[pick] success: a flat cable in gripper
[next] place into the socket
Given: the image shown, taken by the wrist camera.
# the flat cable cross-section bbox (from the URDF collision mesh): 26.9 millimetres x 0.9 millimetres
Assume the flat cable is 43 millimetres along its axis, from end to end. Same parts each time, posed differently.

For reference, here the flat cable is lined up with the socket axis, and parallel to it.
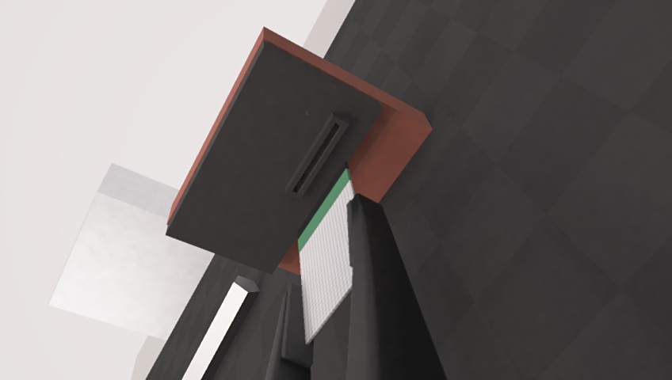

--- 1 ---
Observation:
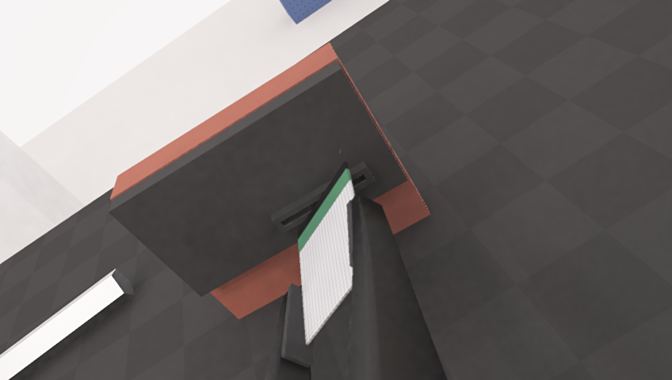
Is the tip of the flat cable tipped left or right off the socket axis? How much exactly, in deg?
right, 4°
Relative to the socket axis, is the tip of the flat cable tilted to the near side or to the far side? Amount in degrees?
far side, 2°

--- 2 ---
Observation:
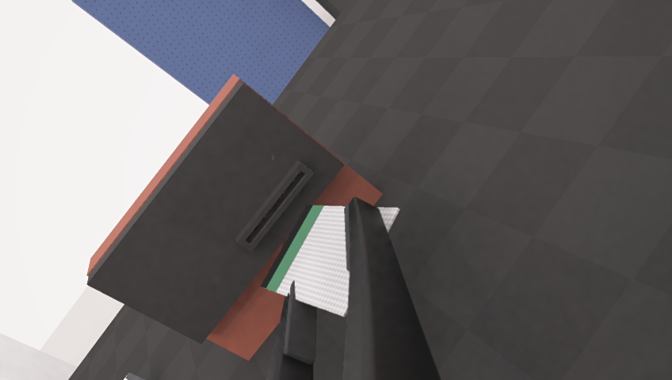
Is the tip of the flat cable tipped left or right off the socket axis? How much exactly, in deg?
left, 14°
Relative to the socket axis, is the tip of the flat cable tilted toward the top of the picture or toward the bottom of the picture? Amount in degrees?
down, 16°
